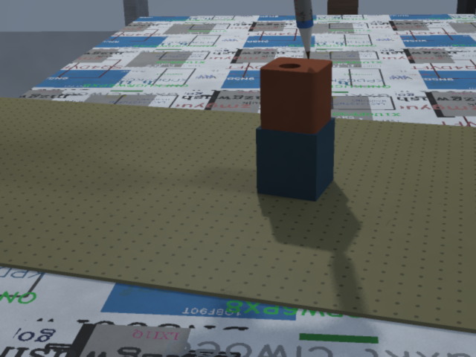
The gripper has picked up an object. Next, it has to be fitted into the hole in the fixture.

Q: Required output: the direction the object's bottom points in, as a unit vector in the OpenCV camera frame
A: [0.15, 0.84, 0.52]
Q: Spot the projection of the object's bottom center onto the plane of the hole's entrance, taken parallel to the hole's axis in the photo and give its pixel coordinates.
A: [308, 66]
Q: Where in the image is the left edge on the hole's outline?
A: [278, 66]
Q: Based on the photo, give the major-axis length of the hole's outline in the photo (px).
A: 22
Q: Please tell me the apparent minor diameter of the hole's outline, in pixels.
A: 5
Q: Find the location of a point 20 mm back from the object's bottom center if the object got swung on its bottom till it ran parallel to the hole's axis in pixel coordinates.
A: [309, 26]
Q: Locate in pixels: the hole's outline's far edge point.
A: [290, 63]
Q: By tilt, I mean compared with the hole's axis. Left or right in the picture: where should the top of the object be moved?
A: Right
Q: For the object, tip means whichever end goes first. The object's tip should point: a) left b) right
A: a
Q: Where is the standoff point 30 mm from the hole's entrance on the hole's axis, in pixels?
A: [290, 17]
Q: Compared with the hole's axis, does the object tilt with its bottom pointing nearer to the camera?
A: No
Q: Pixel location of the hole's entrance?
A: [289, 66]
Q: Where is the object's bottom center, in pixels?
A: [308, 58]
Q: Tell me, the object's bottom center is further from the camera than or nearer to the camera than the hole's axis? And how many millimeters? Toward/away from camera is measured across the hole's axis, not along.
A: Unclear from this view: somewhere between 5.0 mm nearer and 7.0 mm further. I'd look again from closer, or from another side.
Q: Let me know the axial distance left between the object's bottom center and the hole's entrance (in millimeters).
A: 4.7
